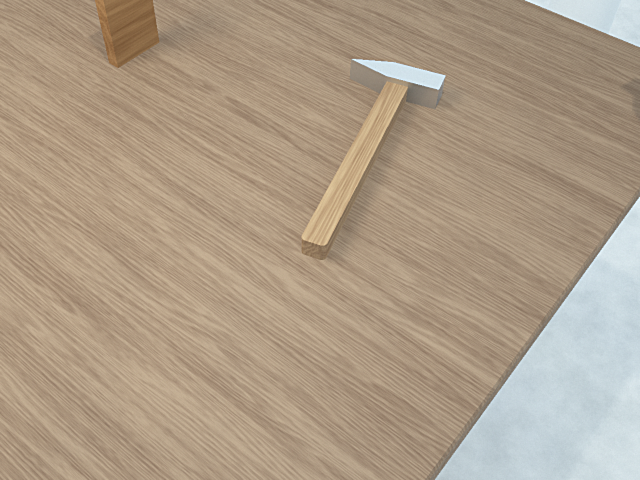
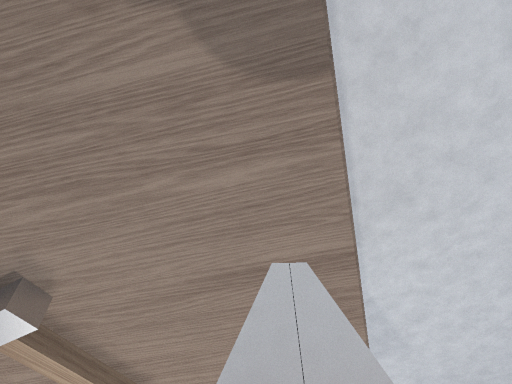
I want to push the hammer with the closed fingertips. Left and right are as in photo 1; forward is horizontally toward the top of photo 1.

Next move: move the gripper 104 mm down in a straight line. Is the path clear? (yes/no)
no
